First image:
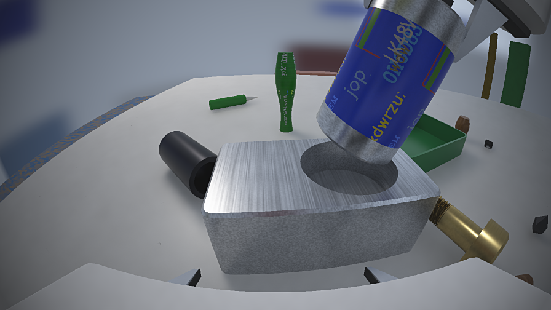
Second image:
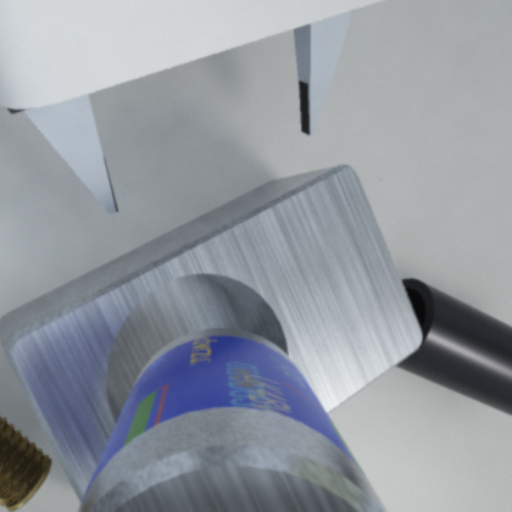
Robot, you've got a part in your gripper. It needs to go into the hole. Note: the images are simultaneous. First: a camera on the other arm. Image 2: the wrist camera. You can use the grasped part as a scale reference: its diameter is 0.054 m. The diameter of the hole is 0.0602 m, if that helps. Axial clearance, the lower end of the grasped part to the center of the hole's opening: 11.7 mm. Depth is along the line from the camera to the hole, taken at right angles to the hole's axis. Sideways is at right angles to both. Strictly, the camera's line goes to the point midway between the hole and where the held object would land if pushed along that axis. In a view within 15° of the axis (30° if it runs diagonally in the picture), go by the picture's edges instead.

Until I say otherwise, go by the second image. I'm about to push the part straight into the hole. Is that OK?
Not yet. Tilt the part's back end 14.2° up in the image and 17.9° away from the camera, pivoting on its leading end. Shift the part 9.4 mm up in the image and 6.6 mm towards the camera. Then guide it straight in.
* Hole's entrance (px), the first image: (350, 163)
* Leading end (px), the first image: (353, 137)
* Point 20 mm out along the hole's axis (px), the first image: (354, 132)
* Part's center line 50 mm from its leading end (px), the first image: (394, 66)
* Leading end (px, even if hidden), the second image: (220, 420)
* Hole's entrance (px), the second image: (203, 372)
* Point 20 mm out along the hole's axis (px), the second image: (231, 386)
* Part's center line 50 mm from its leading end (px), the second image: (226, 505)
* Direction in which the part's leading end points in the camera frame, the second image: [0.00, 0.00, 1.00]
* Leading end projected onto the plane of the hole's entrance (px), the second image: (205, 410)
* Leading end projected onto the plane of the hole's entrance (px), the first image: (351, 154)
